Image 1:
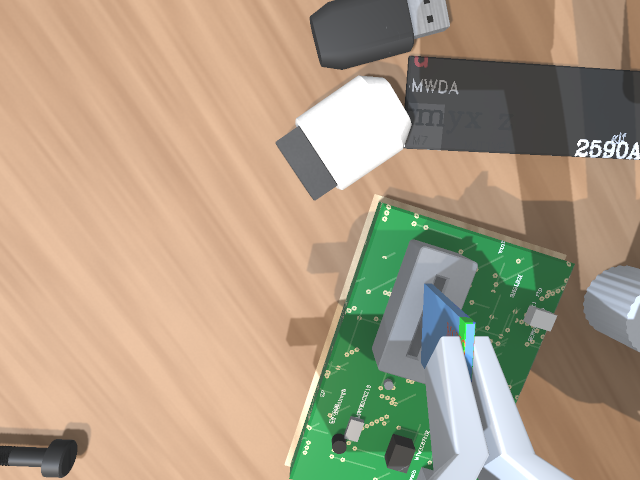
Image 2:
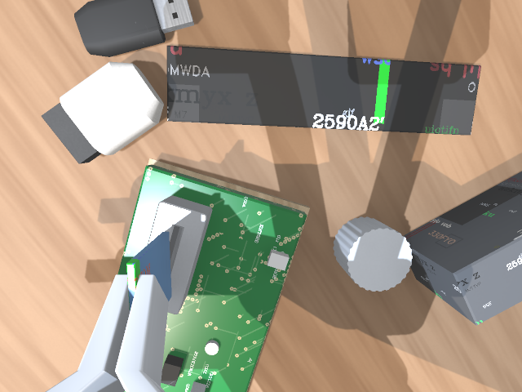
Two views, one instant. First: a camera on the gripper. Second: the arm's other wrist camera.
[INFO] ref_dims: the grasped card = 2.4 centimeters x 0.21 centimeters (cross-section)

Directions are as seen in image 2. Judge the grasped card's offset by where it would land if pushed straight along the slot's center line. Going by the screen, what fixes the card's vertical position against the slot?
Bring it higher

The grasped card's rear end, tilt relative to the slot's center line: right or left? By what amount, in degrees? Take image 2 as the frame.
0°

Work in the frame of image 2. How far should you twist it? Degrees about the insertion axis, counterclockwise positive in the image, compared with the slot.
-17
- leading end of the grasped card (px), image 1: [425, 323]
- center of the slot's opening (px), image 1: [427, 318]
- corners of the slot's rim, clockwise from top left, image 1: [437, 276], [447, 279], [417, 358], [408, 355]
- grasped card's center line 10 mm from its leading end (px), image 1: [436, 336]
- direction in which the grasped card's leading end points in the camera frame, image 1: [0.00, -0.16, 0.99]
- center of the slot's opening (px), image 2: [168, 259]
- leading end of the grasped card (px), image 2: [167, 264]
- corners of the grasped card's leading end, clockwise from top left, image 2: [163, 231], [169, 231], [172, 295], [166, 295]
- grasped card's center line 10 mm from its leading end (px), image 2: [159, 275]
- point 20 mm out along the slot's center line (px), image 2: [150, 283]
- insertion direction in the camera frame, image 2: [0.00, -0.16, 0.99]
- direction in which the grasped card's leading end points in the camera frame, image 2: [0.00, -0.16, 0.99]
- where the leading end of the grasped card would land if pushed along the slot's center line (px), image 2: [167, 263]
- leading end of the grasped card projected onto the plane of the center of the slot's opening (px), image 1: [425, 323]
